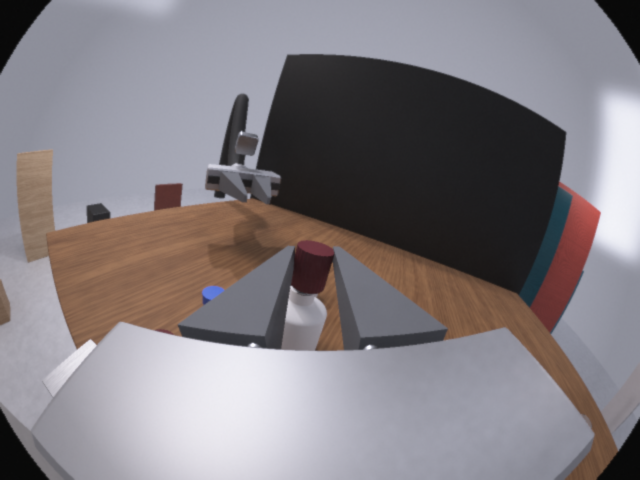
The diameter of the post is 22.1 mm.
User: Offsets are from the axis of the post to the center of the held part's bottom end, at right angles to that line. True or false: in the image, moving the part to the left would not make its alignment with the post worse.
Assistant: True

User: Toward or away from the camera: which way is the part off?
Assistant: Toward the camera
